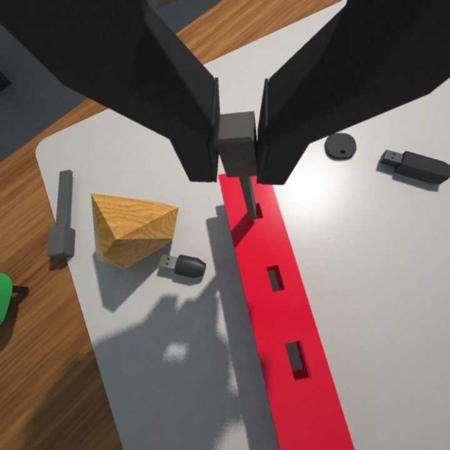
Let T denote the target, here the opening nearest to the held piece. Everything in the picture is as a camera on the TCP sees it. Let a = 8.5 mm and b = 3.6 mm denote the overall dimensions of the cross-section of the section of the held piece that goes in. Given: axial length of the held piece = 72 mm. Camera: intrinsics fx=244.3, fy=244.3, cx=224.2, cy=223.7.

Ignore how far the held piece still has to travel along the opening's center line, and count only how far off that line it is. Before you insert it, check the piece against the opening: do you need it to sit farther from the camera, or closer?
Farther

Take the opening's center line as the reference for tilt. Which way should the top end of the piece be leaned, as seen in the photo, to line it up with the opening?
Right

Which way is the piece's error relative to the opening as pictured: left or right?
Left

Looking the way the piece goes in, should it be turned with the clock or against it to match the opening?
Against it

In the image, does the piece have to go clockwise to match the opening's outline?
No.
